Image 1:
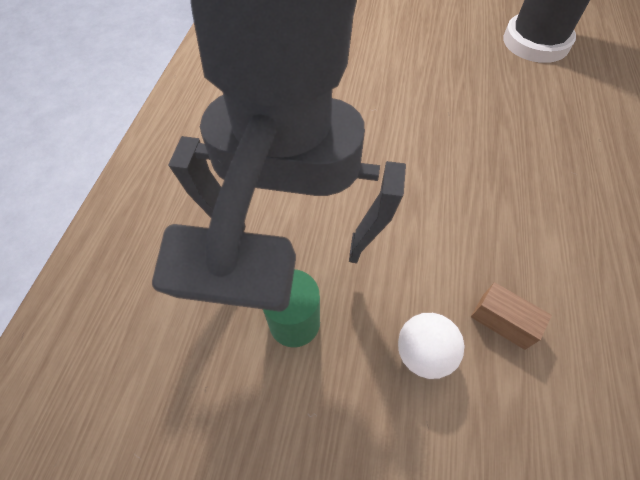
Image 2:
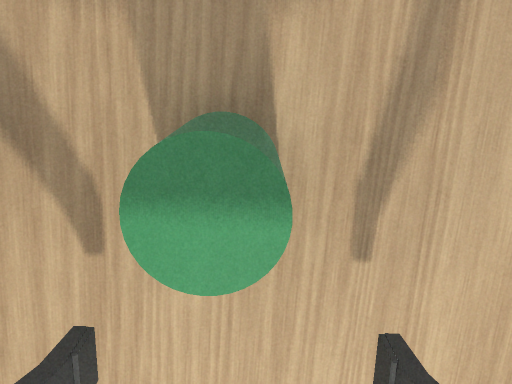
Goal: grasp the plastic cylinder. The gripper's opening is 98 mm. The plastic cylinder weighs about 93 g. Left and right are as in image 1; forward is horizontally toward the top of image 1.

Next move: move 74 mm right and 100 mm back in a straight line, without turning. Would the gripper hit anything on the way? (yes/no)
yes
